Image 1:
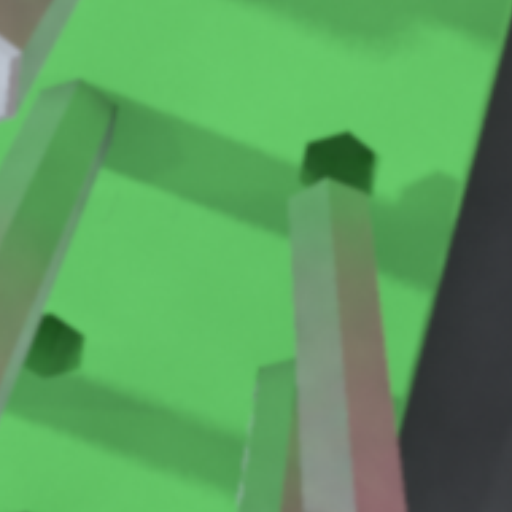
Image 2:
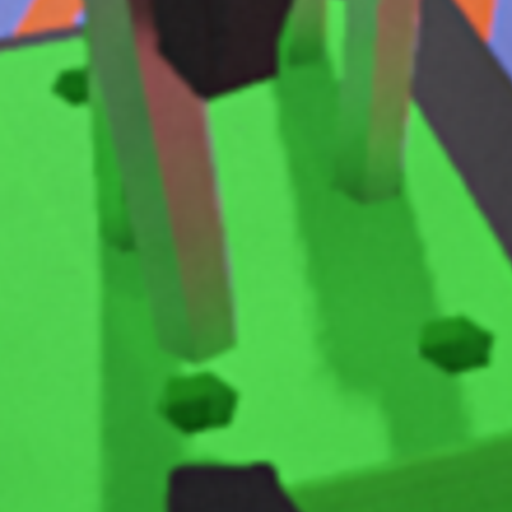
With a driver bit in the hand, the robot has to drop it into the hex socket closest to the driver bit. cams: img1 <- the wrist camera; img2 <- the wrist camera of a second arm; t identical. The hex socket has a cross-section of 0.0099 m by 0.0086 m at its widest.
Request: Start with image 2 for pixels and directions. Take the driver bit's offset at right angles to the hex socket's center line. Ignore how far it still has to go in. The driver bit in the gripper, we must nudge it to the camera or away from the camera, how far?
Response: To the camera, 0.9 mm.
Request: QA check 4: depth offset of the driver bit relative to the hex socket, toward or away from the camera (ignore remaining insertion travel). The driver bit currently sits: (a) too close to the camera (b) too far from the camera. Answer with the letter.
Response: b
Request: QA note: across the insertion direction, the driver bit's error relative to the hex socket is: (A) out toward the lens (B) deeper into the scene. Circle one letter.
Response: B
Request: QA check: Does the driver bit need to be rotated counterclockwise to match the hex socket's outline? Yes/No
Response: No
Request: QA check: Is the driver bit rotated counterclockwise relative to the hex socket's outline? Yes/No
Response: Yes
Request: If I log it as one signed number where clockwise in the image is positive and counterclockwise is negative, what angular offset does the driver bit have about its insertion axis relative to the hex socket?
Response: -13°
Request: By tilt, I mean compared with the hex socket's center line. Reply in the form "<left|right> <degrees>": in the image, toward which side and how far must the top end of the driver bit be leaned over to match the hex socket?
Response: right 6
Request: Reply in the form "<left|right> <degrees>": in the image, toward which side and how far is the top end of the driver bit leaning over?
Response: left 6
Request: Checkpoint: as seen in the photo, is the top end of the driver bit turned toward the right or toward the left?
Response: left
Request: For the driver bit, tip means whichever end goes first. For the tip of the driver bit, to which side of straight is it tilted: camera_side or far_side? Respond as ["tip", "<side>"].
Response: ["tip", "far_side"]
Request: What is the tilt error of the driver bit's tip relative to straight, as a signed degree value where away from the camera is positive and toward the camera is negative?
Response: +9°
